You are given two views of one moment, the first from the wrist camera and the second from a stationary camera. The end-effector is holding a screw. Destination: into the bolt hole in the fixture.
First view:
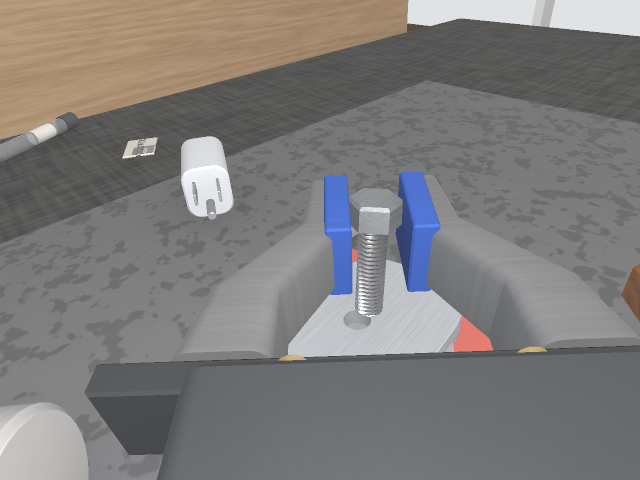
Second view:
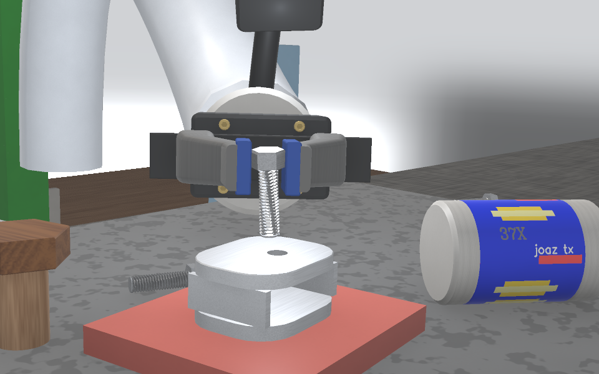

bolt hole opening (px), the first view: (357, 319)
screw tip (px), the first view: (368, 308)
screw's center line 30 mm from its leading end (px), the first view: (374, 215)
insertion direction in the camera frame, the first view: [0.06, 0.82, 0.57]
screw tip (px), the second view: (269, 234)
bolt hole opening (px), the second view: (277, 252)
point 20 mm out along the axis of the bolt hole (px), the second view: (278, 203)
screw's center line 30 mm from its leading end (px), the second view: (268, 161)
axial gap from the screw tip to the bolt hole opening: 6.7 mm
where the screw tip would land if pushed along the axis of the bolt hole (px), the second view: (269, 251)
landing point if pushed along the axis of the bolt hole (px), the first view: (368, 325)
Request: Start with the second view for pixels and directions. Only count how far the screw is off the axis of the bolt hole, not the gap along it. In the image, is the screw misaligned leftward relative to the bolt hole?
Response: Yes
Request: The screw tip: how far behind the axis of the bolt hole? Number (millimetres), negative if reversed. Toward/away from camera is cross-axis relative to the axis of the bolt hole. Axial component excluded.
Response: 2.2
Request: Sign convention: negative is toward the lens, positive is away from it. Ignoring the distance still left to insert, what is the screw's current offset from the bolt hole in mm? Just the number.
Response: 2.2
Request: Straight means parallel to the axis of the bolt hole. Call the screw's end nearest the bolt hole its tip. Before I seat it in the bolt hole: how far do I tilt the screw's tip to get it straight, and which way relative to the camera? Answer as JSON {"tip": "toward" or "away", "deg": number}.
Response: {"tip": "toward", "deg": 5}
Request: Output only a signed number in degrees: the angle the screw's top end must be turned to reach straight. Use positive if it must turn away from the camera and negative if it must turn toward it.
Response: 5
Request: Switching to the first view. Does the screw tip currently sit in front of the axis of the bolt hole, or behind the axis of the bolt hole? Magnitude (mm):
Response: in front, 2.2 mm
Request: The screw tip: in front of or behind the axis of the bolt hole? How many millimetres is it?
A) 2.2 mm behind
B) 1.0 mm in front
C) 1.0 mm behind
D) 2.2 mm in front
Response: D
